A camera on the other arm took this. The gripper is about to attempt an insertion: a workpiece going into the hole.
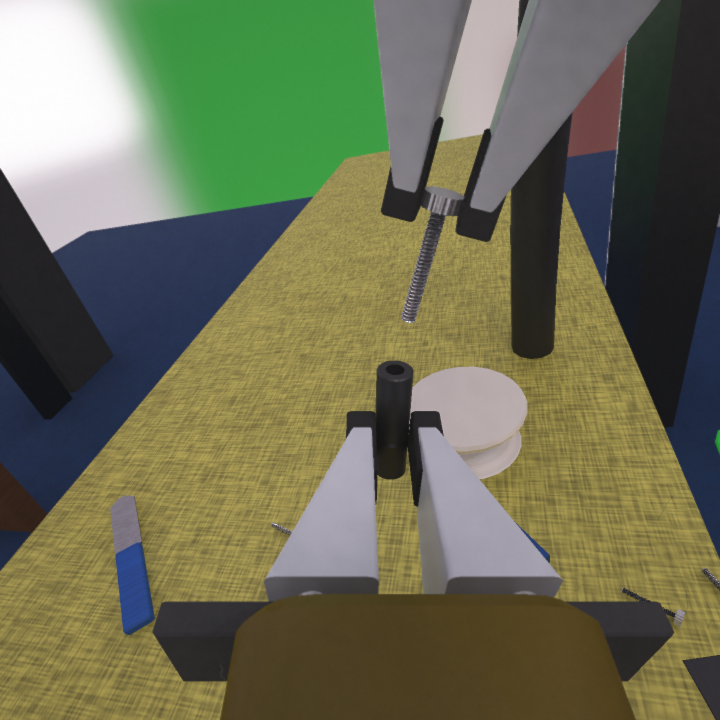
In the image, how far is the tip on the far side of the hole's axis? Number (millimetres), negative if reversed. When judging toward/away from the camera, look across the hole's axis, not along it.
9.1

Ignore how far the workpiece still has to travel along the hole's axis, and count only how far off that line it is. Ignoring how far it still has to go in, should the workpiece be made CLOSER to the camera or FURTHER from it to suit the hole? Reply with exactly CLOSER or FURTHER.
CLOSER

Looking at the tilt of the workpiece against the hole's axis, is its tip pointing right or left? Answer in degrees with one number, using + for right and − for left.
-11

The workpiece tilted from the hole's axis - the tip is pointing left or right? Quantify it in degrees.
Left, 11°

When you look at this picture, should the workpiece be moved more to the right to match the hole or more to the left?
left

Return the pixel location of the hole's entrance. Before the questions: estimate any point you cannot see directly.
(395, 369)

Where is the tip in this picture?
(407, 319)

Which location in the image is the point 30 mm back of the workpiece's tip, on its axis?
(440, 208)

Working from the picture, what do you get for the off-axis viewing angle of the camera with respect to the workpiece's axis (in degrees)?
63°

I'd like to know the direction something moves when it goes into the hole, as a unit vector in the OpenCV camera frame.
[0.00, 0.84, 0.55]

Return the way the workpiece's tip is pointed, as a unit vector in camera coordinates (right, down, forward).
[-0.19, 0.82, 0.54]

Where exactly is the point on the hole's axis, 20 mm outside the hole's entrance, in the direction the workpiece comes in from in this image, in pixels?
(398, 300)

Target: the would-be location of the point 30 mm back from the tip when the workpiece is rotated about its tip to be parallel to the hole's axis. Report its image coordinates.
(415, 205)

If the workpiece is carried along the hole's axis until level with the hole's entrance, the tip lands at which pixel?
(405, 351)
